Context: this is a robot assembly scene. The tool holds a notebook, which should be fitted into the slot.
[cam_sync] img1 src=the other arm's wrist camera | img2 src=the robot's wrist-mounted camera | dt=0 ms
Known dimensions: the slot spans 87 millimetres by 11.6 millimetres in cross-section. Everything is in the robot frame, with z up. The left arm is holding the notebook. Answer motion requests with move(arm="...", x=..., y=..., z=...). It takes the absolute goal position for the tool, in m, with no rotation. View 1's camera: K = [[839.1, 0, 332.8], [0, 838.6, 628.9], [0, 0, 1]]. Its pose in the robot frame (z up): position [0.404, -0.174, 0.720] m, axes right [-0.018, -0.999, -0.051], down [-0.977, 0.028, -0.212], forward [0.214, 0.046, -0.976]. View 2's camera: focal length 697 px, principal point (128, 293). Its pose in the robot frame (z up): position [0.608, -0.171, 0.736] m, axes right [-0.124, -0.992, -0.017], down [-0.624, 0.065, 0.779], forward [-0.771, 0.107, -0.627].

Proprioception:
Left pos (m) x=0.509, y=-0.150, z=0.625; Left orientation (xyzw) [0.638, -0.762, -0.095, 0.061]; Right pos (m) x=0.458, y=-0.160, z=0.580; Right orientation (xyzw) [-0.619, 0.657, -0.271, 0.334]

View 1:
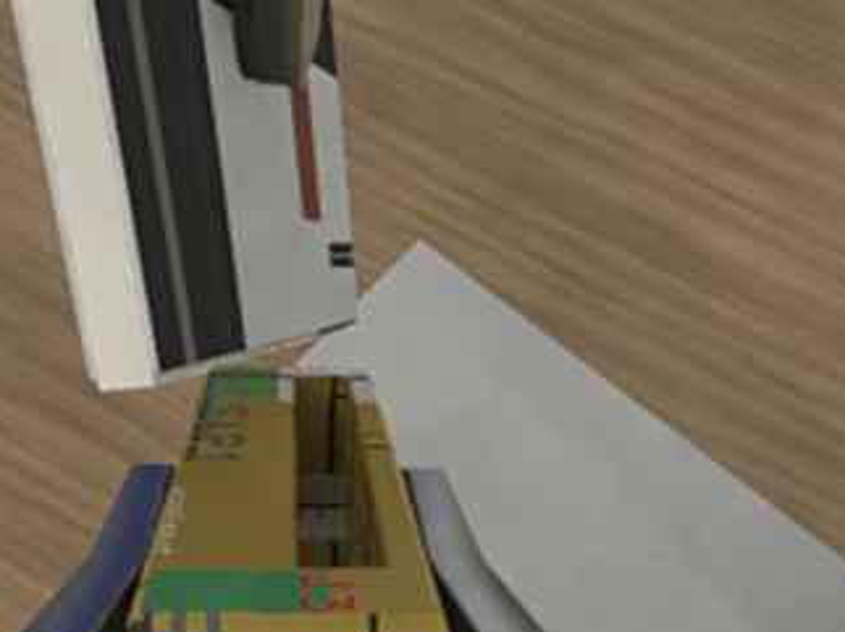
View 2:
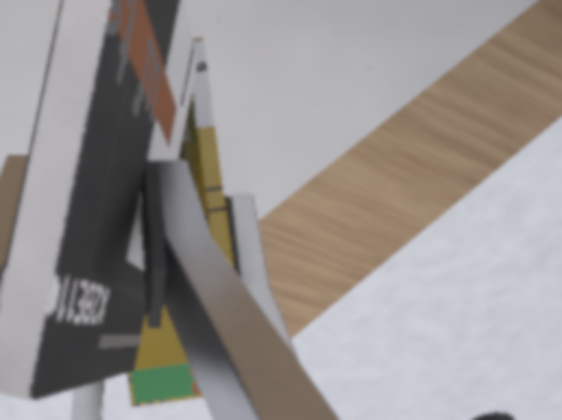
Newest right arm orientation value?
[-0.619, 0.657, -0.271, 0.334]
